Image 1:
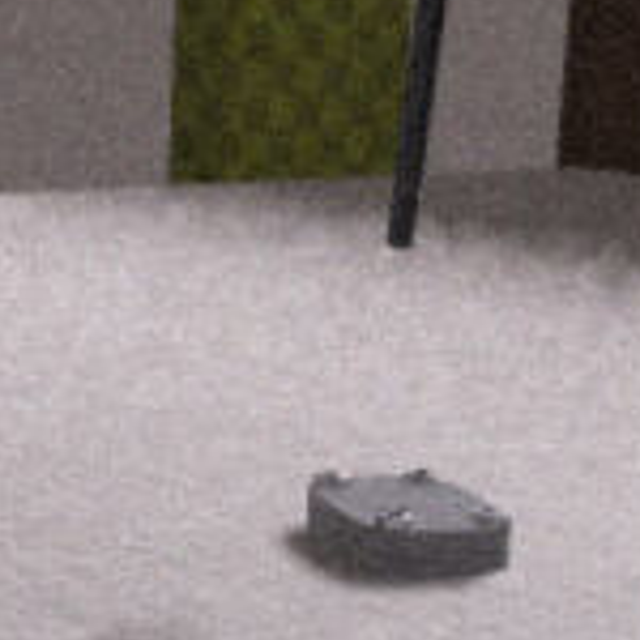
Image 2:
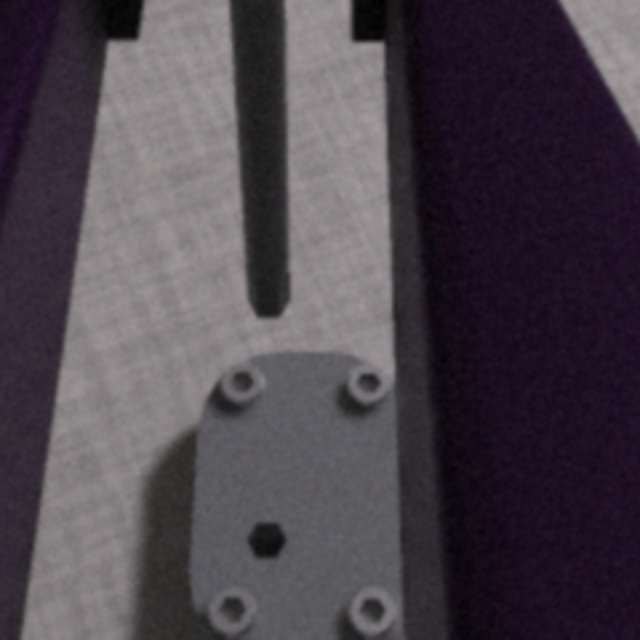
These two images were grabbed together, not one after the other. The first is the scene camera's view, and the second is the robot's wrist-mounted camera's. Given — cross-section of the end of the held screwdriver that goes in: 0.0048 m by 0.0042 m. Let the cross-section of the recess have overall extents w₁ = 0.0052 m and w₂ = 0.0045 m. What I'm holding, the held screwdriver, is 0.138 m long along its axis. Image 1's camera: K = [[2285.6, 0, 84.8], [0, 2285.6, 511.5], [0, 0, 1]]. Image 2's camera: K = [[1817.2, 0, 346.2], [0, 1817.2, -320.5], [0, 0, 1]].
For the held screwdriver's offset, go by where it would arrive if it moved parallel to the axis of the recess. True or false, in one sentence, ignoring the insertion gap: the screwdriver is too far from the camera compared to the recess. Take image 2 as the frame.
True, it is too far from the camera.
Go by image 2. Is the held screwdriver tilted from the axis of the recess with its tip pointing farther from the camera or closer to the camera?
farther
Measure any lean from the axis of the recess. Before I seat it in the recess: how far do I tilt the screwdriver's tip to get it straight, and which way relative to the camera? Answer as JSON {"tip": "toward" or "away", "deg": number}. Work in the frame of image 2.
{"tip": "toward", "deg": 10}
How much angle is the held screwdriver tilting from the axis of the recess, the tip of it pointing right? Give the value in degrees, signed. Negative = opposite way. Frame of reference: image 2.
1
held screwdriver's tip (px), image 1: (399, 246)
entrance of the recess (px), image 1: (395, 510)
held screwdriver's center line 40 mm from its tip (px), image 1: (431, 4)
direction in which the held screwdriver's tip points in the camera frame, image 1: [-0.07, 0.91, 0.40]
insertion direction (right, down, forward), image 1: [-0.03, 0.97, 0.24]
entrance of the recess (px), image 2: (266, 540)
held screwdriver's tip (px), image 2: (269, 301)
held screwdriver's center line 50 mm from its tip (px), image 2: (260, 91)
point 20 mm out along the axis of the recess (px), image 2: (265, 460)
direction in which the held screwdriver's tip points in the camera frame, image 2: [-0.02, 0.64, 0.76]
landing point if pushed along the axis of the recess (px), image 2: (271, 489)
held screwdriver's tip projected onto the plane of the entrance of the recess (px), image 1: (382, 501)
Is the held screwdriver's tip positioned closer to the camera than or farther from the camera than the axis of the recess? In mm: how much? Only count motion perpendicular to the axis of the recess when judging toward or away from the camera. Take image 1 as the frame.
farther, 6.1 mm
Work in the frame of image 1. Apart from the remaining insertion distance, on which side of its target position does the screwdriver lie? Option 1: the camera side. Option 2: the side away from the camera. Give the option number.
2
